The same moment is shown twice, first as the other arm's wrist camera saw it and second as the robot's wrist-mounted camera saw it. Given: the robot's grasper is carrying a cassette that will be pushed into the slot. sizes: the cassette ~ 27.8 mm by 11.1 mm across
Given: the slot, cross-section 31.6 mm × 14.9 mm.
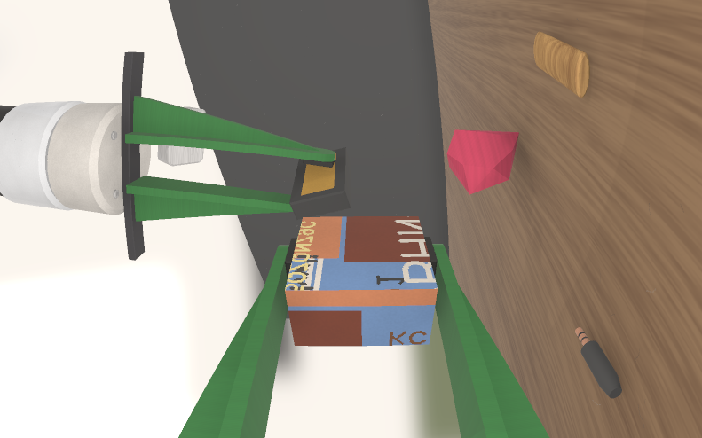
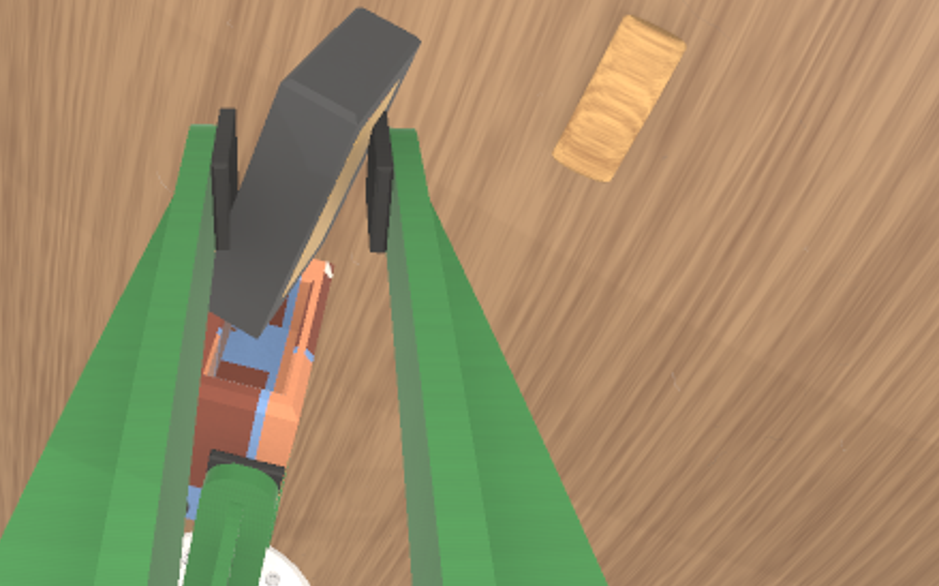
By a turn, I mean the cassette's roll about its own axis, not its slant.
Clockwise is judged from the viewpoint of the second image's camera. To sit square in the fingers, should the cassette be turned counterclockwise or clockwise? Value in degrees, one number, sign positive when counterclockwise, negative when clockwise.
24
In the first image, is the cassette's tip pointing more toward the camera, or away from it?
Toward
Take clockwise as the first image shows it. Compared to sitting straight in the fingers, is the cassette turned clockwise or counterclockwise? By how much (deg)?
Counterclockwise, 24°
